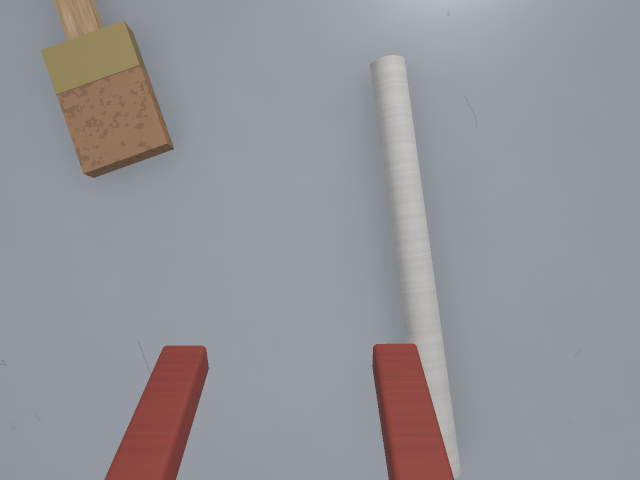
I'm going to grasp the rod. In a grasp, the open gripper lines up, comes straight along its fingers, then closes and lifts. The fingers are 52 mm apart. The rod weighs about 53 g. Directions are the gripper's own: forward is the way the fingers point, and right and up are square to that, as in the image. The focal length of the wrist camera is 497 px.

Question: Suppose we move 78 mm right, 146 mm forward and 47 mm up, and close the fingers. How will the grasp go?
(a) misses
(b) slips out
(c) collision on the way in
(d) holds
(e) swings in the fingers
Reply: c

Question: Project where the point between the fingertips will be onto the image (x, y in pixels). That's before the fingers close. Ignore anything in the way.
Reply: (446, 109)

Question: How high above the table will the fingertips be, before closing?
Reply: 8 mm

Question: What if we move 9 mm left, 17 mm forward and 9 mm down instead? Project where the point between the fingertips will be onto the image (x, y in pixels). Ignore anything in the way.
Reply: (268, 347)

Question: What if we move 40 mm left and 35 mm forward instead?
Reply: (189, 297)
